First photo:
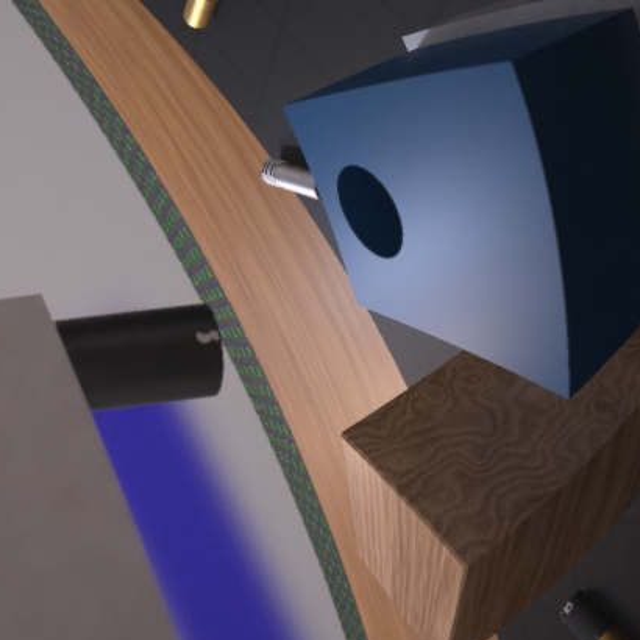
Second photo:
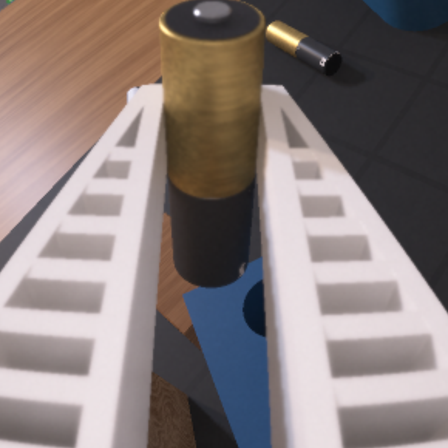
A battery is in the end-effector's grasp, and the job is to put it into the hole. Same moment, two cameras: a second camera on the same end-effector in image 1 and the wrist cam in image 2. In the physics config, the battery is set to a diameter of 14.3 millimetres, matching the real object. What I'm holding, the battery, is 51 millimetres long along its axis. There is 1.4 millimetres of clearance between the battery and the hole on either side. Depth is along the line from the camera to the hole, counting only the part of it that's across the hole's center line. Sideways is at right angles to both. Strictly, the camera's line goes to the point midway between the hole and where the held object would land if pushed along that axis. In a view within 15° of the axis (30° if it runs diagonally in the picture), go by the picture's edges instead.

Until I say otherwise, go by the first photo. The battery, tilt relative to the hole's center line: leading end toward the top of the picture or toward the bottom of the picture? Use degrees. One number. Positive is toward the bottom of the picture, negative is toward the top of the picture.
21
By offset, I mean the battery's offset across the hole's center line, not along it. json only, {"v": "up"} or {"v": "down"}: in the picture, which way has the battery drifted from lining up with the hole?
{"v": "down"}
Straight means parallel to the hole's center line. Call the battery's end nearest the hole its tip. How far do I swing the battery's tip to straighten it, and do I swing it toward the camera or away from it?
4°, toward the camera
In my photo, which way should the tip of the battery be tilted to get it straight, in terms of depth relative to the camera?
Toward the camera
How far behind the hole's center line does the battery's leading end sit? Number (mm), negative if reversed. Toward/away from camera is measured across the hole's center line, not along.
-0.2
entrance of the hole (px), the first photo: [368, 212]
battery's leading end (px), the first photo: [211, 349]
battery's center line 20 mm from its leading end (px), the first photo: [82, 364]
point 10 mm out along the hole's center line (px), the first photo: [325, 236]
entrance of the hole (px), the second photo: [276, 305]
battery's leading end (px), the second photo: [211, 259]
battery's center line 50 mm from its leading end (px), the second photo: [212, 16]
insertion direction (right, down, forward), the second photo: [0.32, 0.63, 0.71]
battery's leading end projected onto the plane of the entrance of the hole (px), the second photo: [257, 325]
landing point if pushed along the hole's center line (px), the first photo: [388, 247]
